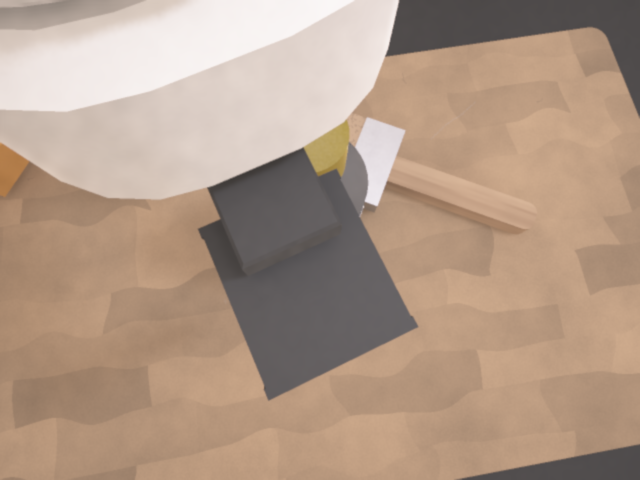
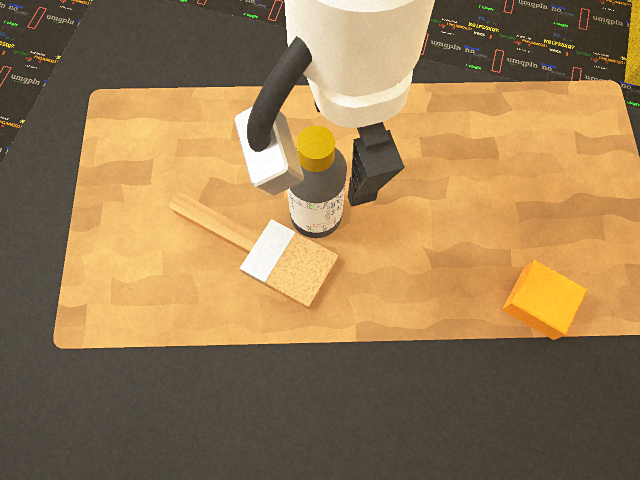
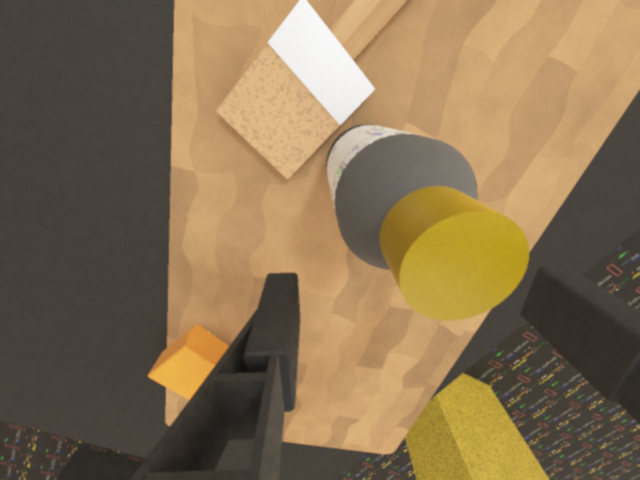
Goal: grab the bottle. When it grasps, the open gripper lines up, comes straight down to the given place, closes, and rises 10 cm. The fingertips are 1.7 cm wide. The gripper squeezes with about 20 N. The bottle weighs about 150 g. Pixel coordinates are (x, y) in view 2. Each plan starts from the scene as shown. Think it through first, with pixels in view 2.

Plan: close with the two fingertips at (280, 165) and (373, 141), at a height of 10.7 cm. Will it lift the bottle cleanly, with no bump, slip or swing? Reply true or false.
Way in: clear.
The fingers overlap it by 2.4 cm from their tips.
Width at the pads: 3.2 cm
Once gripped, the pads press on it about 15° from head-on.
Weight: about 150 g
Center of mass: (316, 188), 0.2 cm horizontally from the middle of where it's gripped
The pads can hold that.
Answer: true

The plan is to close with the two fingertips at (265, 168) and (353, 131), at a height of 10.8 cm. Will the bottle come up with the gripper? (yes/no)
Way in: clear.
The fingers overlap it by 2.4 cm from their tips.
Width at the pads: 2.9 cm
Once gripped, the pads press on it about 15° from head-on.
Weight: about 150 g
Center of mass: (316, 188), 0.8 cm horizontally from the middle of where it's gripped
The pads can hold that.
Answer: yes

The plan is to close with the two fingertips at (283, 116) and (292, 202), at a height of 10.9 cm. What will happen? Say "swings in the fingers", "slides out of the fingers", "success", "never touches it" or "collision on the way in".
Way in: clear.
The fingers overlap it by 2.2 cm from their tips.
They meet a corner or a slope.
That's too steep for friction to hold.
Answer: slides out of the fingers

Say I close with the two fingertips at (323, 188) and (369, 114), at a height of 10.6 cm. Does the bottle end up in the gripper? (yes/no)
Way in: clear.
The fingers overlap it by 2.6 cm from their tips.
They meet a corner or a slope.
That's too steep for friction to hold.
Answer: no

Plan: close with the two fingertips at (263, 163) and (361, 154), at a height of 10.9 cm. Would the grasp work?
Way in: clear.
The fingers overlap it by 2.2 cm from their tips.
Width at the pads: 2.8 cm
Once gripped, the pads press on it about 15° from head-on.
Weight: about 150 g
Center of mass: (316, 188), 0.1 cm horizontally from the middle of where it's gripped
The pads can hold that.
Answer: Yes.

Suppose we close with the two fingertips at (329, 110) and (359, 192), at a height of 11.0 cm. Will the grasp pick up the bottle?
Way in: clear.
The fingers overlap it by 1.9 cm from their tips.
They meet a corner or a slope.
That's too steep for friction to hold.
Answer: No.

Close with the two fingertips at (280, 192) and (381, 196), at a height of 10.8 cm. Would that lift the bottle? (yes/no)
Way in: clear.
Between the pads: nothing. They close 0.7 cm to the side of it.
Answer: no

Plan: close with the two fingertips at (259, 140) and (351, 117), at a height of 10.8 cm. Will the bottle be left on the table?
Way in: clear.
Between the pads: nothing. They close 0.4 cm to the side of it.
Answer: Yes.
